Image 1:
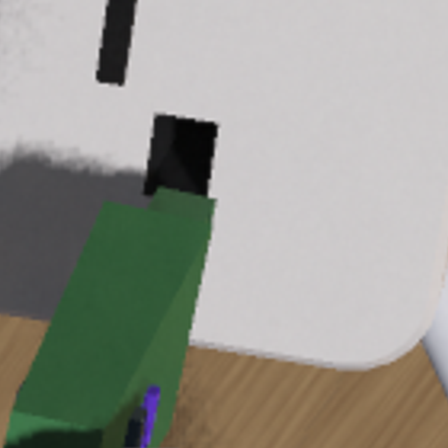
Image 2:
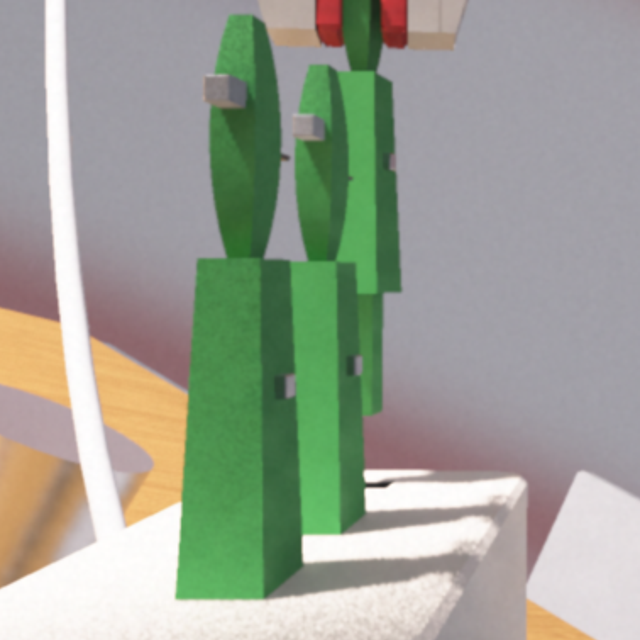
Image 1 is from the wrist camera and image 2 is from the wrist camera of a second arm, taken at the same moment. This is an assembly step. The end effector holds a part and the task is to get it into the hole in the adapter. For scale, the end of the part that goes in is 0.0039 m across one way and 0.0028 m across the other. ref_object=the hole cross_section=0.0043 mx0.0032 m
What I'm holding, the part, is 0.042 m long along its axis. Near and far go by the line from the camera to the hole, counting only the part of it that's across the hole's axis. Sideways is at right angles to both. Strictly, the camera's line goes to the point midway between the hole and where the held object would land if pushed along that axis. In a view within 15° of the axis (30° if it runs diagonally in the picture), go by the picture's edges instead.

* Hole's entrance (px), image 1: (180, 159)
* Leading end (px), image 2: (361, 413)
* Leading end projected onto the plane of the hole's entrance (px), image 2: (360, 482)
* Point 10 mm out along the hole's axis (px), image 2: (373, 365)
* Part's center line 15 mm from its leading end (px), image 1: (115, 358)
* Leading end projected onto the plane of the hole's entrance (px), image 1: (202, 187)
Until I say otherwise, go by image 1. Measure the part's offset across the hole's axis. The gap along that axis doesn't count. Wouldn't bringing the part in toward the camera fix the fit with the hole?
Yes
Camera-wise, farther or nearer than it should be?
Farther
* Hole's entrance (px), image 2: (372, 485)
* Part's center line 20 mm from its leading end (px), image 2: (362, 178)
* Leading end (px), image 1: (180, 230)
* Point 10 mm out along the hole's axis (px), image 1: (140, 232)
